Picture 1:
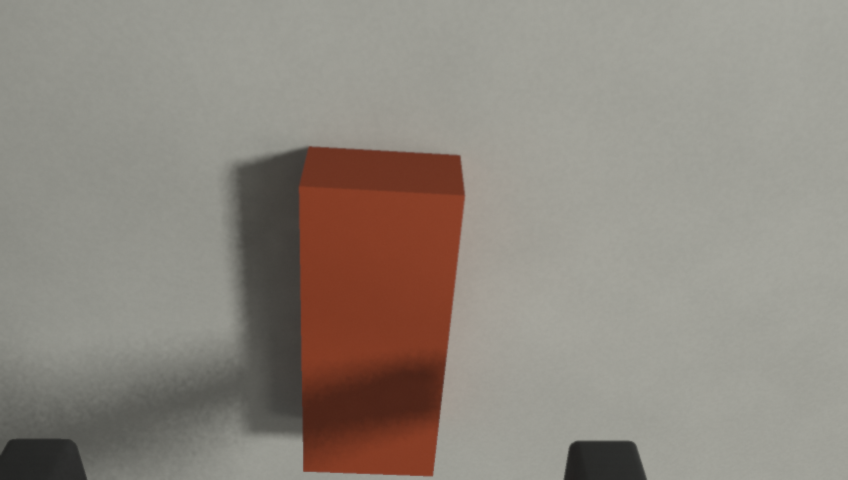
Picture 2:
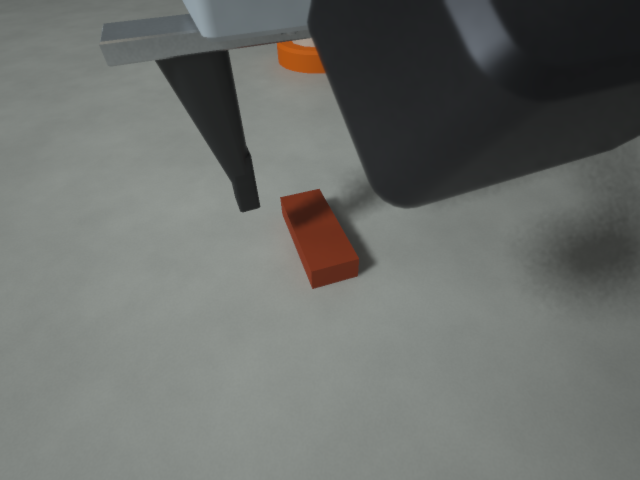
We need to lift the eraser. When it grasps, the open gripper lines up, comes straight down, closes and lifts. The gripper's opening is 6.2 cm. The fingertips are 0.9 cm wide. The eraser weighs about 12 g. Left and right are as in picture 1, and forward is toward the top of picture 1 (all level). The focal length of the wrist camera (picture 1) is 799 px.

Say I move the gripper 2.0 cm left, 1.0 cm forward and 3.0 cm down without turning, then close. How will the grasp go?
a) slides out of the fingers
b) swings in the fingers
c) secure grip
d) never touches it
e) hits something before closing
e

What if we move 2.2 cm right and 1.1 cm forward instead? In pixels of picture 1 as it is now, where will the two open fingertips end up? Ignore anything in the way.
[248, 405] and [751, 407]
